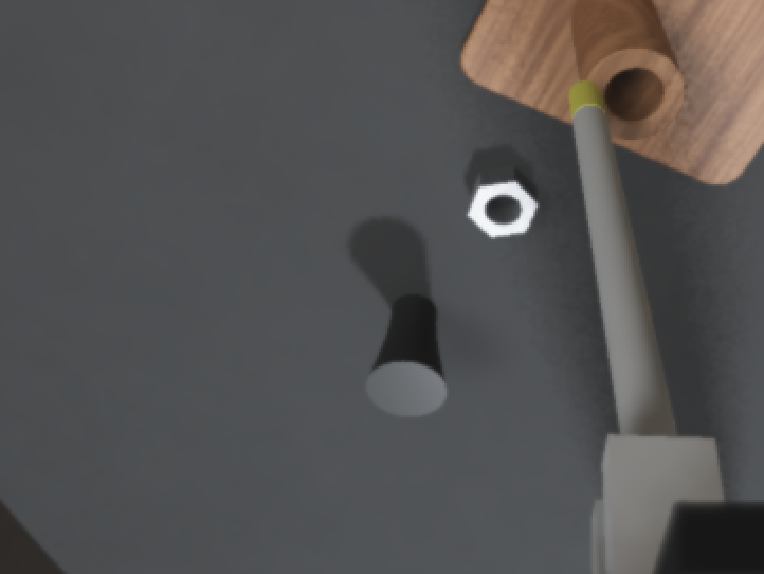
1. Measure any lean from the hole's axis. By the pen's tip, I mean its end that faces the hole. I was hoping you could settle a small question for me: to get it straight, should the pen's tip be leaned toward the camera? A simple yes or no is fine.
Yes
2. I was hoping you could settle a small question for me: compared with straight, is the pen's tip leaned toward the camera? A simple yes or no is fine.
No
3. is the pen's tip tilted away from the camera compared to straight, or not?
yes
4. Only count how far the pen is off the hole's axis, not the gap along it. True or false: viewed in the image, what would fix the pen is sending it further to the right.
True
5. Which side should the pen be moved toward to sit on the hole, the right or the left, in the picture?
right
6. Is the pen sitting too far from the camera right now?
No
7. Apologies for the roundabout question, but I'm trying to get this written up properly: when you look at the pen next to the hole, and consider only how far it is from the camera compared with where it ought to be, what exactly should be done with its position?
Move it farther from the camera
